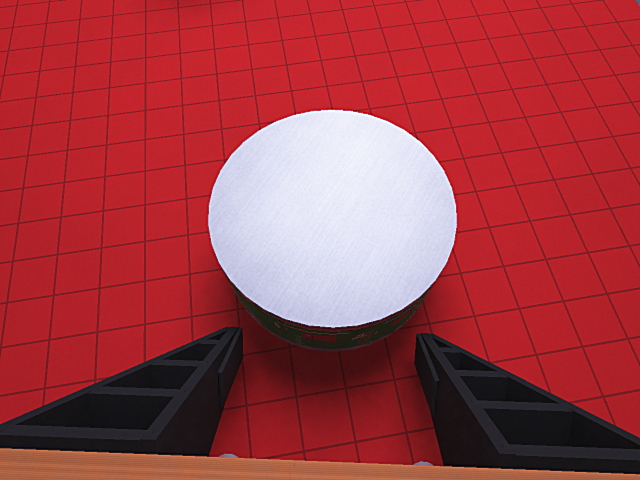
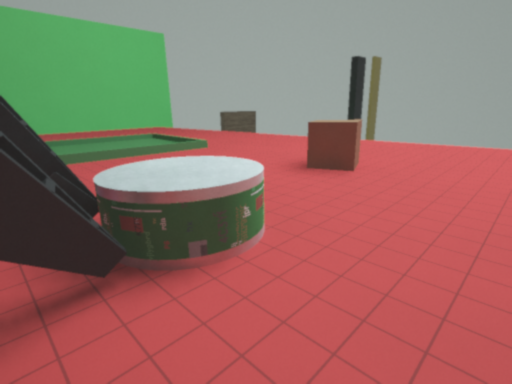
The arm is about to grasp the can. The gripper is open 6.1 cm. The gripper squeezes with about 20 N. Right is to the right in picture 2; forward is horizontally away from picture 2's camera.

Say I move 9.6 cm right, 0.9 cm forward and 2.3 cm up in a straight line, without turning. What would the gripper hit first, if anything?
The can
